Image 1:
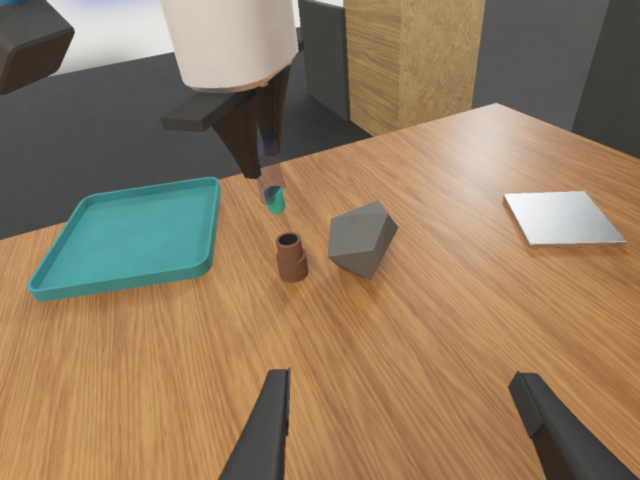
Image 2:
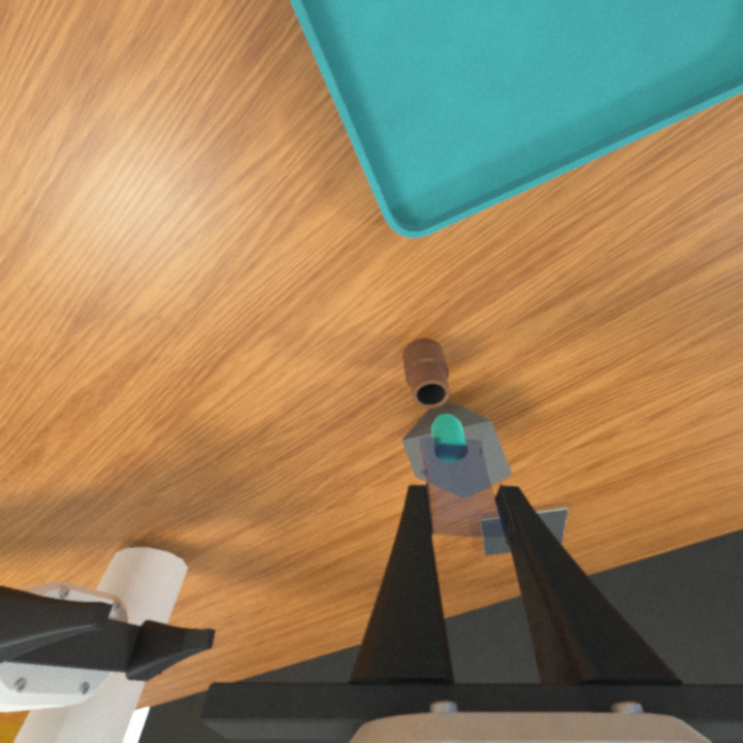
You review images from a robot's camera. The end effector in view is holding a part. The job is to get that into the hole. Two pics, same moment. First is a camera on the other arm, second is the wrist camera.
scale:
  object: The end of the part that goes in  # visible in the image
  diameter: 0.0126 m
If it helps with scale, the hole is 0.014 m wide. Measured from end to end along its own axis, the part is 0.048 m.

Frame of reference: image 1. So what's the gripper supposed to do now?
Tilt the part's back end 2° right, pivoting on its tip. Shift the part 0.36 cm right and 0.45 cm toward the camera. Then push it straight in.
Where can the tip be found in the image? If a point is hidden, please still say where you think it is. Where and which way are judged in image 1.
(277, 210)
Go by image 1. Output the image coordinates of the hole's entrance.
(288, 239)
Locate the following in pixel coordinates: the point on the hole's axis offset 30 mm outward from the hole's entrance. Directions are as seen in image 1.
(281, 204)
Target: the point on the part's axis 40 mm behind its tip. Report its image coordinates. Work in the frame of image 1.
(265, 158)
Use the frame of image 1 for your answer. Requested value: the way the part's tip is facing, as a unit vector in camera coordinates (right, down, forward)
[0.15, 0.78, 0.61]
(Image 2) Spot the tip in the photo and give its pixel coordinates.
(445, 421)
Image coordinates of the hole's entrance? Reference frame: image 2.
(431, 394)
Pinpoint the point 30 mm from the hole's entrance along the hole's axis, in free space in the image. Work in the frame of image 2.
(441, 443)
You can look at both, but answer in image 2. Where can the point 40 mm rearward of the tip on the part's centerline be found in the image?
(463, 506)
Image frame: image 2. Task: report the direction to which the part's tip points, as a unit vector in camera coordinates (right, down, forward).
[0.00, -0.59, 0.81]
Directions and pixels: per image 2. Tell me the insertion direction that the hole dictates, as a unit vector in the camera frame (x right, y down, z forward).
[-0.02, -0.61, 0.79]
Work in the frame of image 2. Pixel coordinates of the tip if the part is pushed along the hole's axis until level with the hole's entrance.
(437, 386)
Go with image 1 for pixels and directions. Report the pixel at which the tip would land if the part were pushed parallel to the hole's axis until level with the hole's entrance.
(282, 236)
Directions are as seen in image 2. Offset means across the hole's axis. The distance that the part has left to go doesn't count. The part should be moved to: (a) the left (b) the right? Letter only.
a
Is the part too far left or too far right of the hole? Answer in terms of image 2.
right
